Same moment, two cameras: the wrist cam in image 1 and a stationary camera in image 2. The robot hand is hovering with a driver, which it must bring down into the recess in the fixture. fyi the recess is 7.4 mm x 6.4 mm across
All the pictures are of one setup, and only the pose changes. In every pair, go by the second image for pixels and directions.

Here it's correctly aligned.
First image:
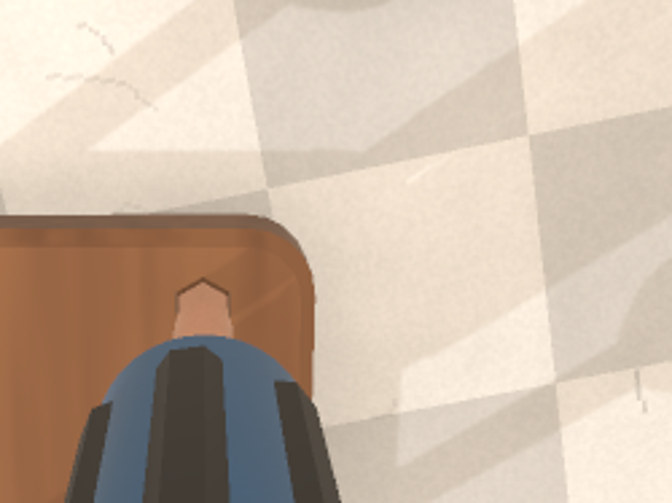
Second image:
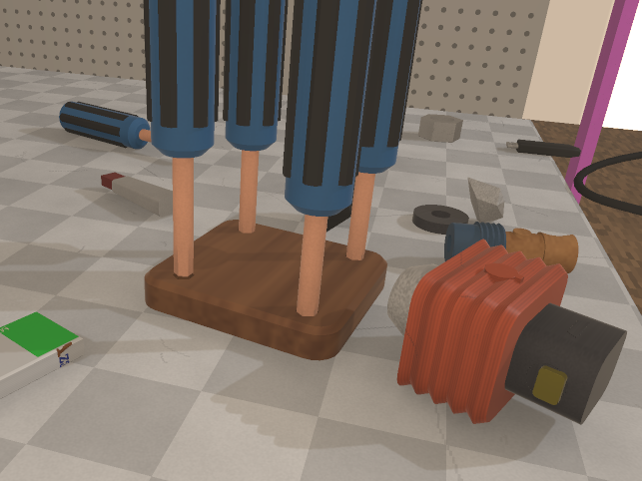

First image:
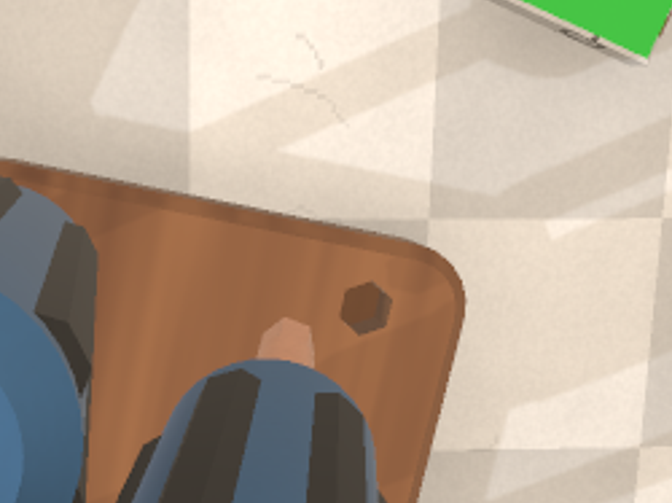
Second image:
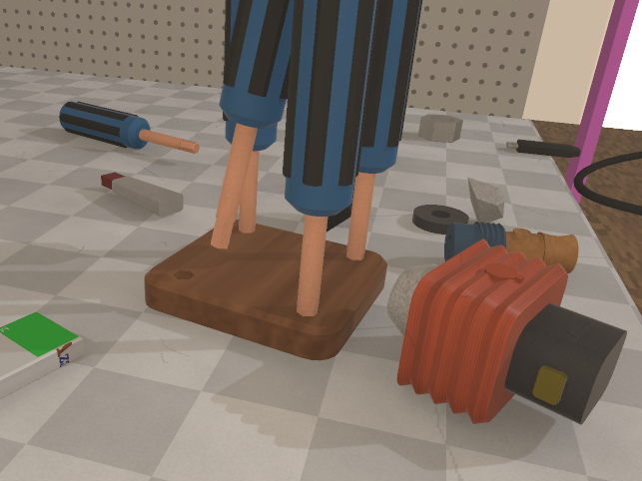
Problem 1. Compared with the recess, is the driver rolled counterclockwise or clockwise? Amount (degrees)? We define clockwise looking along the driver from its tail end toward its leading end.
counterclockwise, 21 degrees

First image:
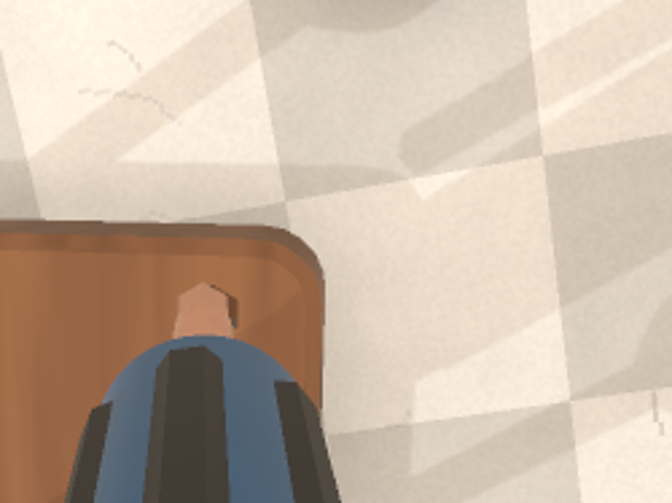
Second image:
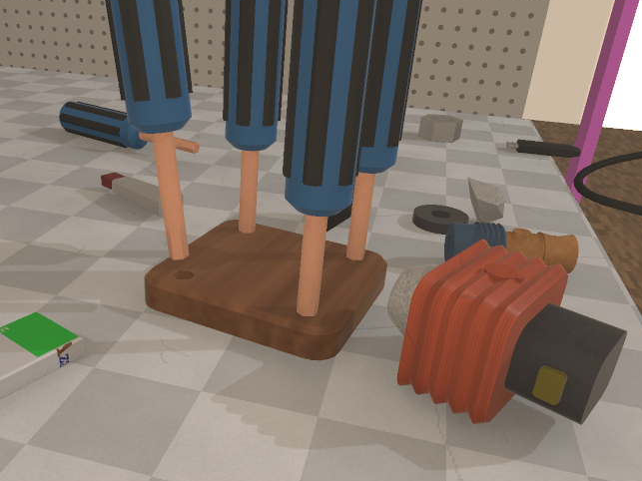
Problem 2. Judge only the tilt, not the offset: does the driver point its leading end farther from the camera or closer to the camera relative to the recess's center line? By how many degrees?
closer, 4 degrees
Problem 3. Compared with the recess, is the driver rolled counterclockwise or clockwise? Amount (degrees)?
0 degrees
